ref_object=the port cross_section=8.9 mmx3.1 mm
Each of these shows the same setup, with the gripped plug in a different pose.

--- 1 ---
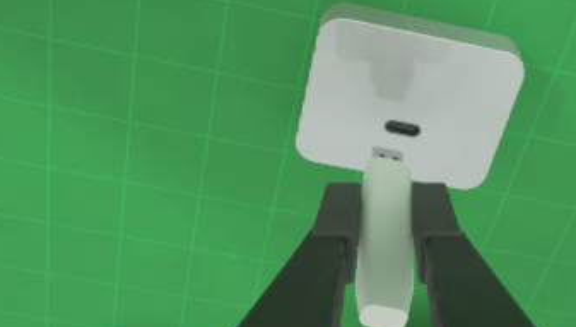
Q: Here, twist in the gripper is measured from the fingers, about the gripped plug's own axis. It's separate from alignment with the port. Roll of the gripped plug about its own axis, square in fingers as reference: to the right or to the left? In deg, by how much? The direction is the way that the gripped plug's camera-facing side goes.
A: 15 deg right
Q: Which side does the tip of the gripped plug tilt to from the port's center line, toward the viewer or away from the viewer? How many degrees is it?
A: 2 deg toward
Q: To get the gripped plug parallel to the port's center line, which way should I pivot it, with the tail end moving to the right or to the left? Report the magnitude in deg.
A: 1 deg right
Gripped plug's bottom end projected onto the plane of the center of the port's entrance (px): (388, 126)

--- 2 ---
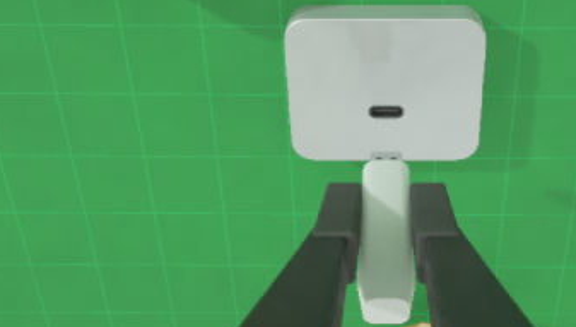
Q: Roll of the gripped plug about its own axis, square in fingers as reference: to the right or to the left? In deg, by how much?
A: 0 deg
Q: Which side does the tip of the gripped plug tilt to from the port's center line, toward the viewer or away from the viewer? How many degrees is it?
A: 0 deg
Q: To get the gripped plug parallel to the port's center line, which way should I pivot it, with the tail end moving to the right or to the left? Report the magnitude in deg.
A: 0 deg
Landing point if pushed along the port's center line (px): (386, 111)

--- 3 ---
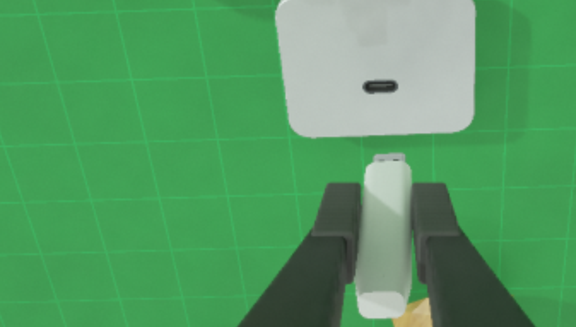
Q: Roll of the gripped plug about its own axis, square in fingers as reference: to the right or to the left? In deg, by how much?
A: 5 deg left
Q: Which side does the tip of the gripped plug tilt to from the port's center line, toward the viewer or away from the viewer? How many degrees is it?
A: 3 deg away
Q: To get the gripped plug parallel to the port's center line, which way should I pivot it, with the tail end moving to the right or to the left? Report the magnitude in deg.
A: 2 deg right
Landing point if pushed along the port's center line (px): (389, 105)

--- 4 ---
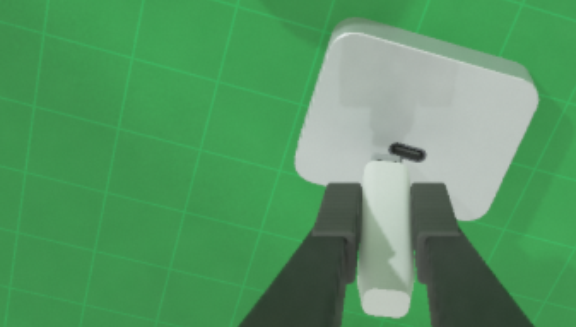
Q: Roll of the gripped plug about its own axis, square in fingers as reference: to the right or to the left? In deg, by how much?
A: 7 deg right
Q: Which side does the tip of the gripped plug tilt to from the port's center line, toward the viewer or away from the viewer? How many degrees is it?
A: 2 deg away
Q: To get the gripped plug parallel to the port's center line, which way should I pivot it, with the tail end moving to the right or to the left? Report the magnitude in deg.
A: 0 deg
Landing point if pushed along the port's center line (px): (386, 151)

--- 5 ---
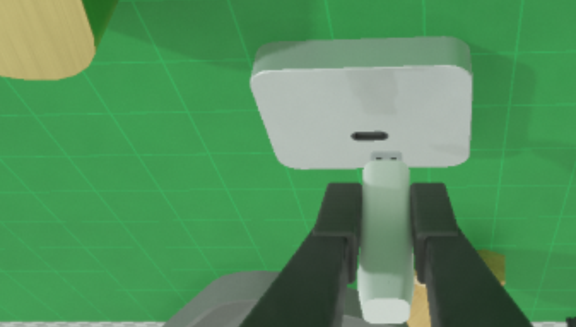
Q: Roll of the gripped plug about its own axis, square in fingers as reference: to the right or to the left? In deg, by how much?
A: 0 deg
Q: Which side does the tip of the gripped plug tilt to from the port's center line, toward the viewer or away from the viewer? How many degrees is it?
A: 22 deg away
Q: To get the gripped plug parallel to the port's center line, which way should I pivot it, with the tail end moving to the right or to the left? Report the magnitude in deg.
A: 1 deg left
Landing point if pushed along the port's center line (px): (386, 128)

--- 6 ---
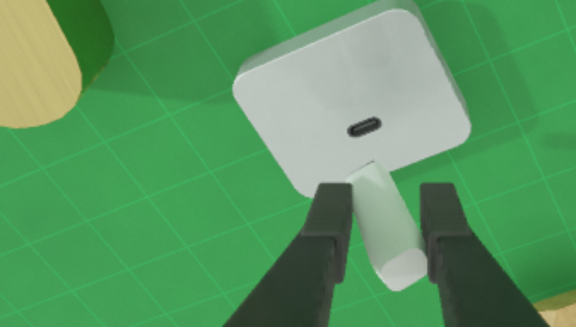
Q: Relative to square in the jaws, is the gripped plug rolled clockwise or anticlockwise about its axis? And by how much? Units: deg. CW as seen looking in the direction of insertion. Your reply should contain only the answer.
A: 27 deg anticlockwise
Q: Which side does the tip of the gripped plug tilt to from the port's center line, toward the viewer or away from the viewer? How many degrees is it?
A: 17 deg away
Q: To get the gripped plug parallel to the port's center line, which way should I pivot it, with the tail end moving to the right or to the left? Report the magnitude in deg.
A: 11 deg left
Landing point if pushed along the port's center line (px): (364, 137)

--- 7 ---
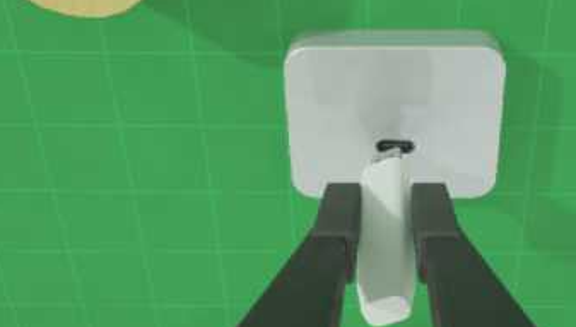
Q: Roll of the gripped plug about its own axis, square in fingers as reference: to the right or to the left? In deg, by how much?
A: 24 deg left
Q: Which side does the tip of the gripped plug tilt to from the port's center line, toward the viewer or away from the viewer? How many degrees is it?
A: 0 deg
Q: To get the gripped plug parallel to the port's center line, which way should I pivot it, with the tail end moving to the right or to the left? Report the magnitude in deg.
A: 0 deg
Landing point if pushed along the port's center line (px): (386, 148)

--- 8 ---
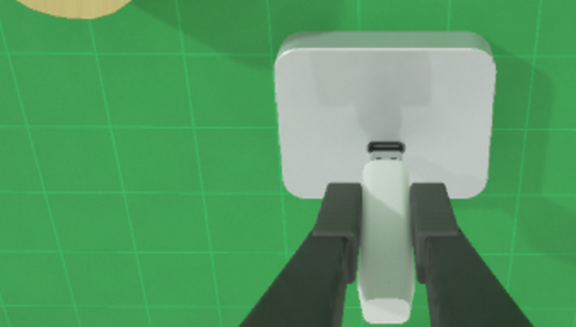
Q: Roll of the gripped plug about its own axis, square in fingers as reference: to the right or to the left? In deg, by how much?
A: 0 deg
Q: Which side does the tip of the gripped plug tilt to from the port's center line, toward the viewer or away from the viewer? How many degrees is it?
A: 0 deg
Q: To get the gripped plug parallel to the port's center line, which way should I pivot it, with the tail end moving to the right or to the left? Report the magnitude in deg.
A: 0 deg
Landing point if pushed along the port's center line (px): (386, 148)
